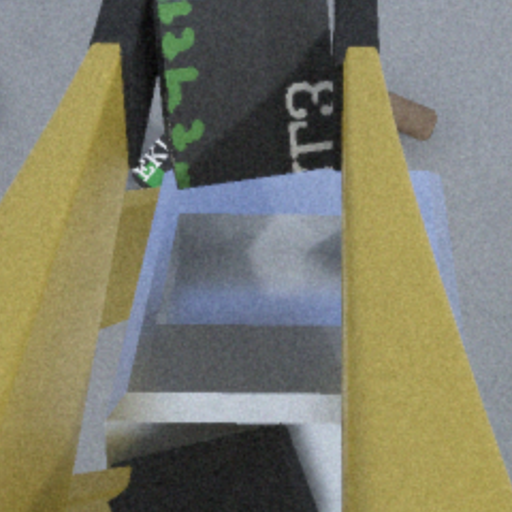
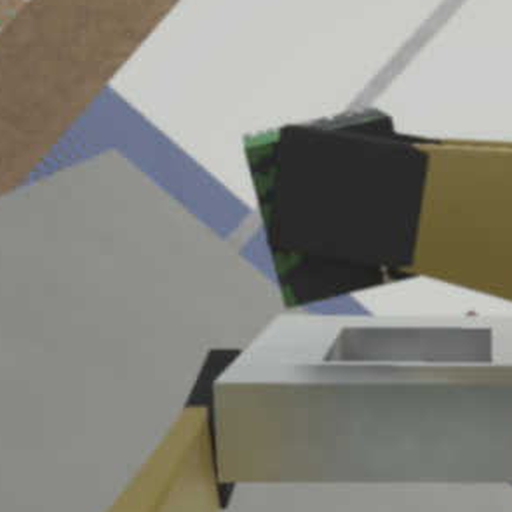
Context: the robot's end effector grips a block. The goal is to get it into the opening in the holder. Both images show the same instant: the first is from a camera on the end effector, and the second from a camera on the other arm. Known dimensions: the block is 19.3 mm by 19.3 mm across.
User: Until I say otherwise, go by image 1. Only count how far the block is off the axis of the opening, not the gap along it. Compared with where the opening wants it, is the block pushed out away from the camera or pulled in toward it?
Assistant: Pushed out
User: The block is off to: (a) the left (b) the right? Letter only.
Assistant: a
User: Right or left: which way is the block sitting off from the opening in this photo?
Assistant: left
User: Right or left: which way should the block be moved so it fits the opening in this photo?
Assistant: right
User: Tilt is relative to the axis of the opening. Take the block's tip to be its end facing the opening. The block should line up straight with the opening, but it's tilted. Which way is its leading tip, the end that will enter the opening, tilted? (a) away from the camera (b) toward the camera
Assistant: b
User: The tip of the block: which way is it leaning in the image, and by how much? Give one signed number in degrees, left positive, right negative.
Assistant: -5°
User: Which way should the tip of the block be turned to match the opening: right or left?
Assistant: Left
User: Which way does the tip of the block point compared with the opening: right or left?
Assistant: Right
